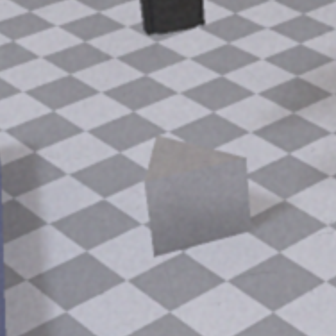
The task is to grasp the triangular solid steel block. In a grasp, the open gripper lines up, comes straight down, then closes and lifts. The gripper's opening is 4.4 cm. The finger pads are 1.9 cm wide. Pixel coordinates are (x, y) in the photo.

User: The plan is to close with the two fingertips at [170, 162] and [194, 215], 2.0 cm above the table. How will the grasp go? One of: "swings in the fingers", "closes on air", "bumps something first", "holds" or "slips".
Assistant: holds
